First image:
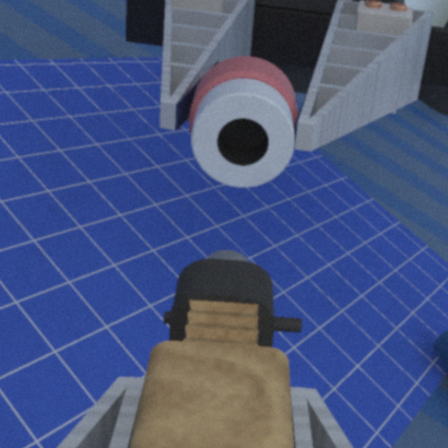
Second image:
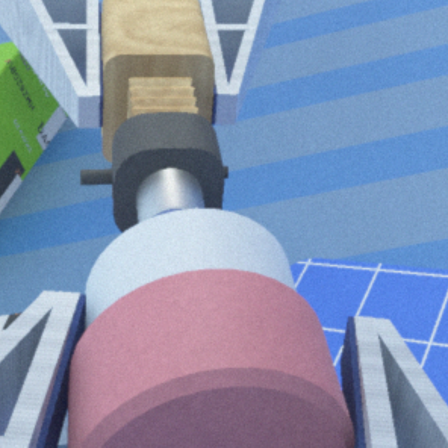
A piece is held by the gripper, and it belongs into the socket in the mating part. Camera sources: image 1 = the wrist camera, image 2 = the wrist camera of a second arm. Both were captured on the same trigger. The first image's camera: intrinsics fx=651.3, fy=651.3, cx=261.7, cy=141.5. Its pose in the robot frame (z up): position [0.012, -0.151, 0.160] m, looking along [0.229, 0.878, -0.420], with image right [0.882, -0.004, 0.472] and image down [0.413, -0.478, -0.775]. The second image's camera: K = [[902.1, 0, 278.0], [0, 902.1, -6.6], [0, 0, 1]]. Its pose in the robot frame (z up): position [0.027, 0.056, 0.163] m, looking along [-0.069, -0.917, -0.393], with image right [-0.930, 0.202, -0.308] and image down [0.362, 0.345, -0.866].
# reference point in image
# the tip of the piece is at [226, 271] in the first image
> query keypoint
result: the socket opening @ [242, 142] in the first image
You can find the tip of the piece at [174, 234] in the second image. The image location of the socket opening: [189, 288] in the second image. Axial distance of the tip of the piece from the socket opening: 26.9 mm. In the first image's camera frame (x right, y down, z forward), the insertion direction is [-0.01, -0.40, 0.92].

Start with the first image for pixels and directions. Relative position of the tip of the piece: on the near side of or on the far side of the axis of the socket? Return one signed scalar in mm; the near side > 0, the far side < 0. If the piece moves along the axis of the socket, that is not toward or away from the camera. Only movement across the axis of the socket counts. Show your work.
The first image: tip at [226, 271], socket at [242, 142]
The second image: tip at [174, 234], socket at [189, 288]
Let g be the gap along the axis, d the offset away from the first image's camera, and s the offset to the right in the first image
s ≈ -1.6 mm
In the first image it looks 24.5 mm out along the axis: 0.4 g + 0.92 d + 0.01 s = 24.5
In the second image it looks 7.7 mm out along the axis: 0.69 g - 0.71 d + 0.13 s = 7.7
Solving: g = 26.9 mm, d = 15.0 mm
Final answer: -15.0
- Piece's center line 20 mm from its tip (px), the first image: [220, 343]
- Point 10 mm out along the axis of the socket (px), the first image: [241, 161]
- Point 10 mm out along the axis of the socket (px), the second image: [181, 229]
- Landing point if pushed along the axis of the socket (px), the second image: [193, 385]
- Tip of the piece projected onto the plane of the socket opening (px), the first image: [231, 202]
